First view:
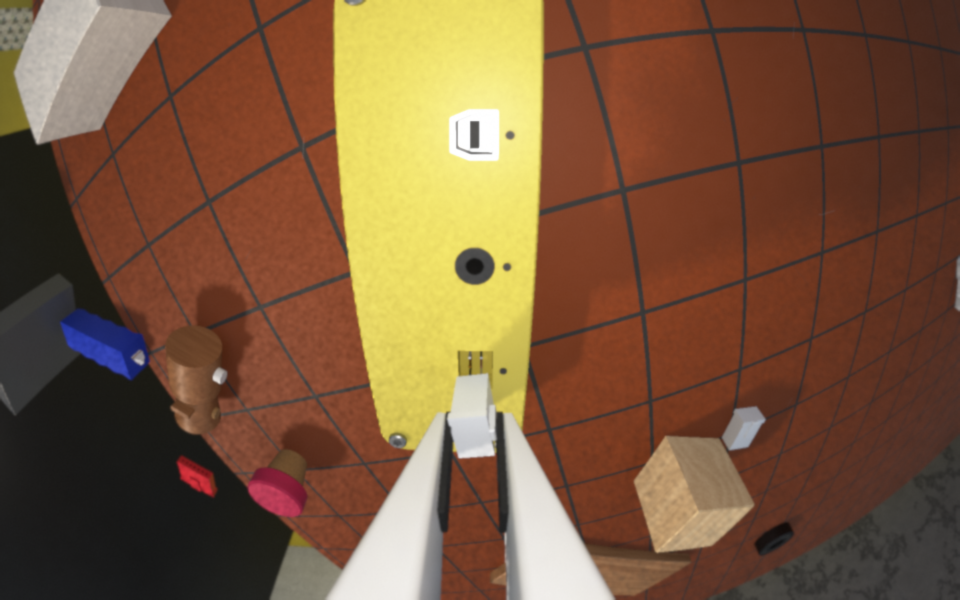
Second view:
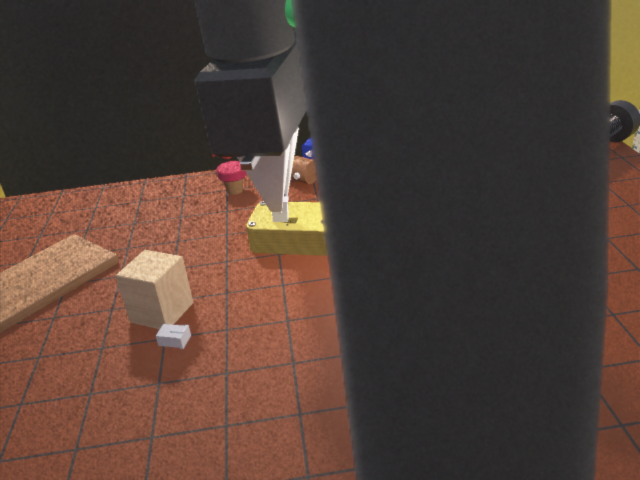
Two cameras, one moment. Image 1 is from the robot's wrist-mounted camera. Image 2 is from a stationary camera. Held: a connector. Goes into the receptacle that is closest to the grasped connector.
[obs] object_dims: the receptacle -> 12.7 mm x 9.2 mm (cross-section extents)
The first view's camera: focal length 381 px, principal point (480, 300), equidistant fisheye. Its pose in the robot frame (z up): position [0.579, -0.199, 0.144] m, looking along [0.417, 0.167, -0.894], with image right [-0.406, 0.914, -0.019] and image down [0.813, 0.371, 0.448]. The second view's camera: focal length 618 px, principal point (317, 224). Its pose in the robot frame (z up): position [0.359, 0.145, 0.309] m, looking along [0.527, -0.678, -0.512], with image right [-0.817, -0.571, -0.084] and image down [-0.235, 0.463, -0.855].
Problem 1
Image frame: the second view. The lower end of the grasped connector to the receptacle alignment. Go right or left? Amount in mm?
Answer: right, 6.9 mm
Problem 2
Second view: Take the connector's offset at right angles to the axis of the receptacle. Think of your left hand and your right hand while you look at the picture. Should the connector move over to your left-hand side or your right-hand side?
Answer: It should move over to the right-hand side.
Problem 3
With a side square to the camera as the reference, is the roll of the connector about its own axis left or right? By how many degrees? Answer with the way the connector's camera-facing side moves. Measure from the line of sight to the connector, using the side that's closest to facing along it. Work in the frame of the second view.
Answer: Hard to tell from this view: somewhere between 21° left and 10° right. A closer look or another angle would help.
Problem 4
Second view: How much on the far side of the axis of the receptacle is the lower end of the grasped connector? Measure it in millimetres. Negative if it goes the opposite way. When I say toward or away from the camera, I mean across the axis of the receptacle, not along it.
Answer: 2.0
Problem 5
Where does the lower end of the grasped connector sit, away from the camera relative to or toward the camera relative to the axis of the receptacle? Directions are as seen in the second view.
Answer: away
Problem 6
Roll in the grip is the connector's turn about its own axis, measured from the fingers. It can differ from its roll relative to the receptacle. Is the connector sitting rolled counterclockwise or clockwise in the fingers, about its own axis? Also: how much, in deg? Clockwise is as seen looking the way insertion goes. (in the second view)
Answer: counterclockwise, 9°
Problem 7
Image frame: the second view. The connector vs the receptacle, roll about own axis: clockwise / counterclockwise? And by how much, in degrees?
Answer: counterclockwise, 9°
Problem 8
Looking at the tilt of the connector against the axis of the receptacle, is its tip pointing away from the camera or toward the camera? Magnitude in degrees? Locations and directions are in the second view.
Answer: toward, 1°
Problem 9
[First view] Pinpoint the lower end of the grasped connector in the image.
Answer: (476, 392)
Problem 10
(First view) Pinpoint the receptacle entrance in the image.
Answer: (475, 370)
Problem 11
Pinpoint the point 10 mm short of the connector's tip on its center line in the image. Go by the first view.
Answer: (473, 415)
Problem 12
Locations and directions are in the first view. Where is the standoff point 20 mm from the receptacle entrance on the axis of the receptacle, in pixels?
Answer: (472, 423)
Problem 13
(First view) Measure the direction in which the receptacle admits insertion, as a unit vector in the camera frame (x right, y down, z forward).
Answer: [0.02, -0.45, 0.89]
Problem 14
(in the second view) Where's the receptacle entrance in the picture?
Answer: (289, 220)
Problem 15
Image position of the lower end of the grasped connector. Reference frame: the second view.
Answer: (280, 219)
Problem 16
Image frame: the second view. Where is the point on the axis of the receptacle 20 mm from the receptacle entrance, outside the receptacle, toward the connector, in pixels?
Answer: (286, 198)
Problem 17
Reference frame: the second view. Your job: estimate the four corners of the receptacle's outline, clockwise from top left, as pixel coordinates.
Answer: (283, 217), (298, 217), (296, 223), (280, 223)
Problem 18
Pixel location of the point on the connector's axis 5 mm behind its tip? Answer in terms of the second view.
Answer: (280, 214)
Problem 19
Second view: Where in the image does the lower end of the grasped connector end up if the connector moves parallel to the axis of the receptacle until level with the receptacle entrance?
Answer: (280, 220)
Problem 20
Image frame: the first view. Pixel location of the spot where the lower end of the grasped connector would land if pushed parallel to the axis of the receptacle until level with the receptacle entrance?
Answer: (476, 390)
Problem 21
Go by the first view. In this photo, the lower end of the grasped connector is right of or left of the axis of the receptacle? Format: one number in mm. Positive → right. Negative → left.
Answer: 0.4
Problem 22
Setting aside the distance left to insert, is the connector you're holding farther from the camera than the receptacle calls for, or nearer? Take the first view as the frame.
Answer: Farther
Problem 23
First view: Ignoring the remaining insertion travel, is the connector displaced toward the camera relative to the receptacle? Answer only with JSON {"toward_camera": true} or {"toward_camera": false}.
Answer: {"toward_camera": false}
